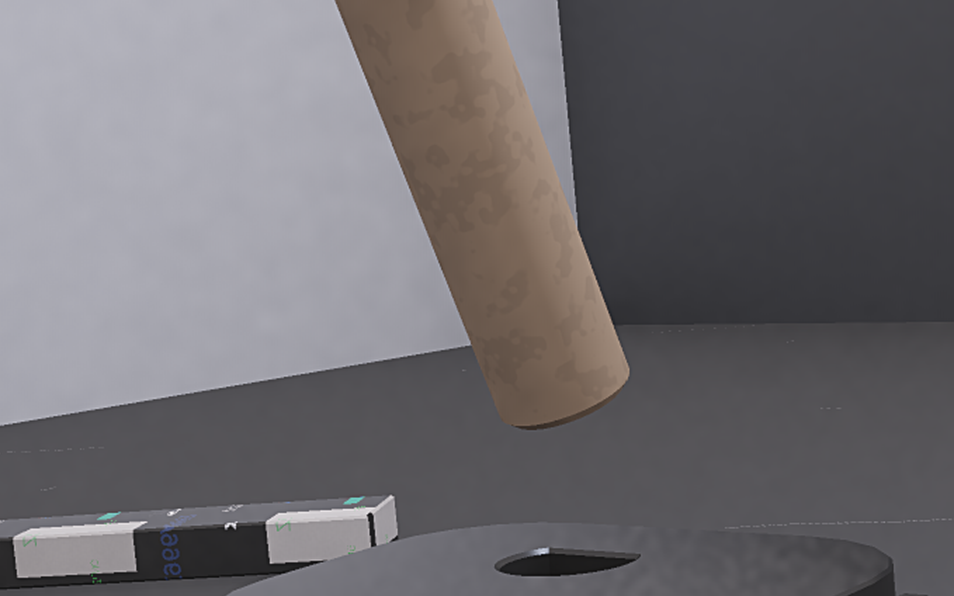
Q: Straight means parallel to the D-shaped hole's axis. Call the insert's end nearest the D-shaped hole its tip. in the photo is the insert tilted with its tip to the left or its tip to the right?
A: right
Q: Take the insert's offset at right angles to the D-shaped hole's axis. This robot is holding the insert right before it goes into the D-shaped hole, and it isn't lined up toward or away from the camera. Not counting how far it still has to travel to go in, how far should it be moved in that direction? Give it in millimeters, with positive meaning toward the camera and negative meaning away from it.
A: -1 mm
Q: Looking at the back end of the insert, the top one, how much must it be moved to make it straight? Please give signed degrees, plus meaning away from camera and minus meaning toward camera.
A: +13°
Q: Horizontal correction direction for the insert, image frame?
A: left
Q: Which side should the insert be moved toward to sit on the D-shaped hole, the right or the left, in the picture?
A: left
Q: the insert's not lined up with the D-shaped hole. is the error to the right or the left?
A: to the right
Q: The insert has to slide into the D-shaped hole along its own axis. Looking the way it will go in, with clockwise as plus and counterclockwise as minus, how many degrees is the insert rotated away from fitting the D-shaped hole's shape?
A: -39°
